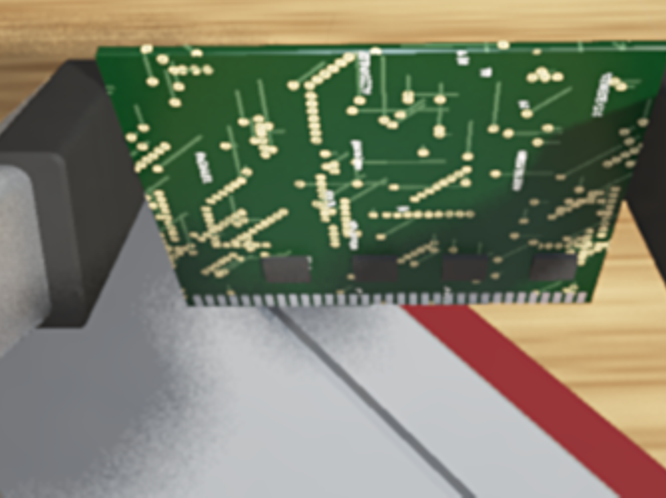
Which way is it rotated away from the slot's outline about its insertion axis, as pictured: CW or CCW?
CCW

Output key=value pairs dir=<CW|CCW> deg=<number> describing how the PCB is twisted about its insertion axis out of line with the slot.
dir=CCW deg=44

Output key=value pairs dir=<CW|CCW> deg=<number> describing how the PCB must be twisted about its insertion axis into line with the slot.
dir=CW deg=44

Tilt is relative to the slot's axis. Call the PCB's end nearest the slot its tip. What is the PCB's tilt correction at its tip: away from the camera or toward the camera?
The tip needs 2° toward the camera.

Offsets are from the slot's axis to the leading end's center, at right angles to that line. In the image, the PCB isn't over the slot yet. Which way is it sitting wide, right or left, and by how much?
Right, 1 mm

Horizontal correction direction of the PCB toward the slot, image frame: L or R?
L

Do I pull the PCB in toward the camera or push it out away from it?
Pull it in toward the camera, 10 mm.

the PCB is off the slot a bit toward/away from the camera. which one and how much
away, 10 mm

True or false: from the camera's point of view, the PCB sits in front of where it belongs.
False
